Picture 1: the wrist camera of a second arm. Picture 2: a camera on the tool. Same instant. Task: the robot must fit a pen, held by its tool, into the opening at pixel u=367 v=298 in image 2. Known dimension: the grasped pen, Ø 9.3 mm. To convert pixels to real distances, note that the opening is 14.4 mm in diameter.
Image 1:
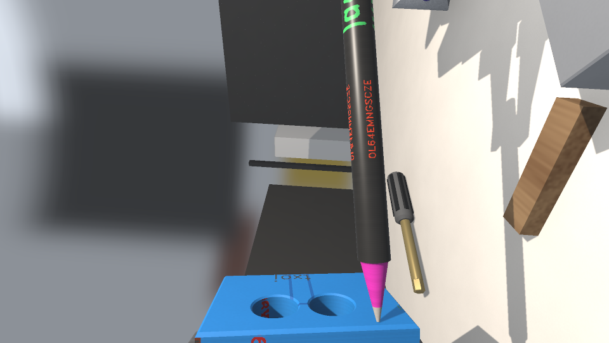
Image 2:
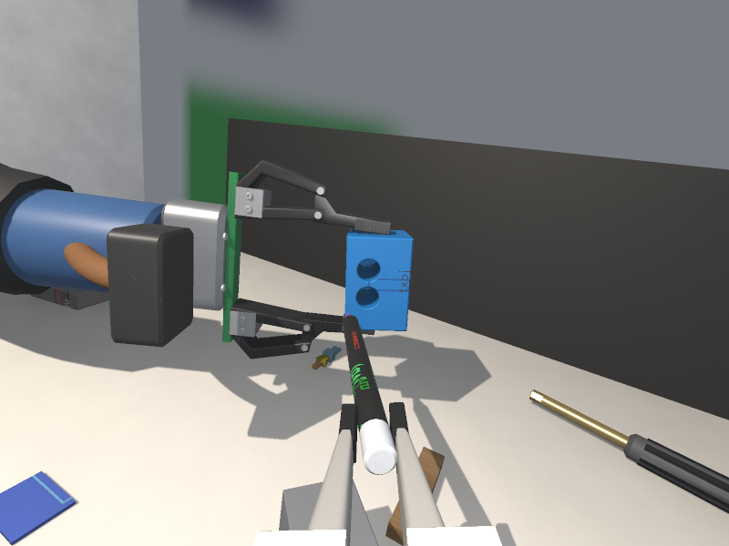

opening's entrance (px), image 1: (331, 303)
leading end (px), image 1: (378, 321)
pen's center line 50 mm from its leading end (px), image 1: (366, 144)
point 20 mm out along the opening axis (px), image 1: (332, 240)
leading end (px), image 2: (348, 314)
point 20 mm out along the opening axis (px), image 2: (368, 308)
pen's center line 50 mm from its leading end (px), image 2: (355, 343)
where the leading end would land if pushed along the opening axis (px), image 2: (348, 314)
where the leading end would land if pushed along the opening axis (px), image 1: (378, 322)

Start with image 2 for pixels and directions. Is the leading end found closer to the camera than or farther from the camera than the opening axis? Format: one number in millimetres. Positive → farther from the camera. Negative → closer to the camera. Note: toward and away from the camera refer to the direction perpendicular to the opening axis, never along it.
+11

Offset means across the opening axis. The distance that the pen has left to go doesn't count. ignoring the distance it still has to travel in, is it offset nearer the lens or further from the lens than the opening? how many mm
further from the lens, 11 mm

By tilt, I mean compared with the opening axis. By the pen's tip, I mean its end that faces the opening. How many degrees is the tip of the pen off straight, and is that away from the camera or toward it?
3°, away from the camera

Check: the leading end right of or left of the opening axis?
left

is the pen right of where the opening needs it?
no

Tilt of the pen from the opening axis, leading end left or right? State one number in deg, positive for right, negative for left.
-5

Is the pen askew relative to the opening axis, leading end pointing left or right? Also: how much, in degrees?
left, 5 degrees

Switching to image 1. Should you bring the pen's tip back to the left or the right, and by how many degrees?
The left, 4°
